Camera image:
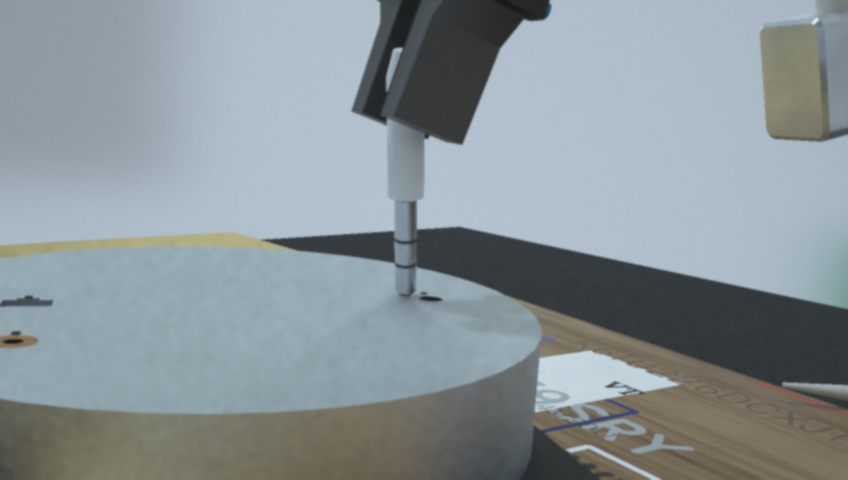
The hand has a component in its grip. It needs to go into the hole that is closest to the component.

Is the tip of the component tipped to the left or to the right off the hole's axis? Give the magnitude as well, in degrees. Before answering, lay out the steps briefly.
Tip at (405, 292)
30 mm back along its center line: (405, 195)
If it were straight, that would be at (412, 190)
The difference has a component of 5.7 px to the left
At about 3.53 px/mm, that's 5.7 / 3.53 = 1.6 mm
Its upper end leans asin(1.6 / 30) = 3° that way, so its tip points to the right
Answer: 3 degrees right
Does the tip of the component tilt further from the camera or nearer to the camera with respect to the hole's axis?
further
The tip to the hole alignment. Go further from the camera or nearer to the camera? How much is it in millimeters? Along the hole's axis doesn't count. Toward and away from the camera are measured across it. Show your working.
Tip at (405, 292), hole at (431, 298)
Gap along the axis ≈ 0.7 mm
Pushed straight in, it lands at (405, 294)
Its miss has a component of 2.5 px further from the camera
Scale that way ≈ 0.75 px/mm
Offset = 2.5 / 0.75 = 3.3 mm
Answer: 3.3 mm nearer
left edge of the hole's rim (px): (419, 298)
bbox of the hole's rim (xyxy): [419, 296, 442, 301]
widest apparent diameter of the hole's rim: 24 px
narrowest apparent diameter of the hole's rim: 5 px
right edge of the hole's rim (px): (442, 299)
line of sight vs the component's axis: 65 degrees
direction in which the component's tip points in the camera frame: [-0.01, 0.93, 0.38]
